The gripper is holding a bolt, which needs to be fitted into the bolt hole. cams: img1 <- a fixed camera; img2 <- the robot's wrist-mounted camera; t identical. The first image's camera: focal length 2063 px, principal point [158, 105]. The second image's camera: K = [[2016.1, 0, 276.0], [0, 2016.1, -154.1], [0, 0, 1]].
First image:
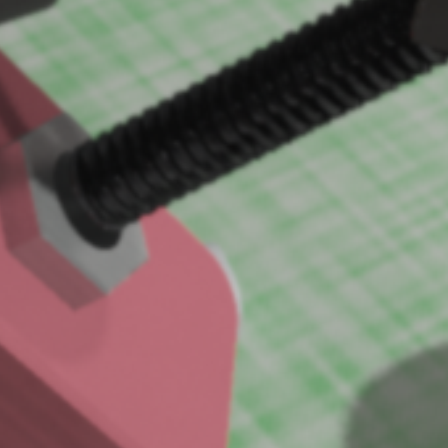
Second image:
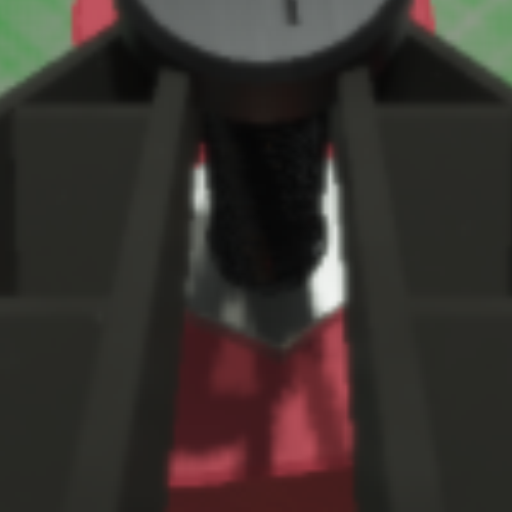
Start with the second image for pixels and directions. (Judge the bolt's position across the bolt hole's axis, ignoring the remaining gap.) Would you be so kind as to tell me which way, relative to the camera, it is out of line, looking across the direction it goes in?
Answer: Toward the camera
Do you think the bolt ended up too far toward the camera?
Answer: Yes
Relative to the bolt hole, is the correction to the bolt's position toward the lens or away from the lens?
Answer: Away from the lens
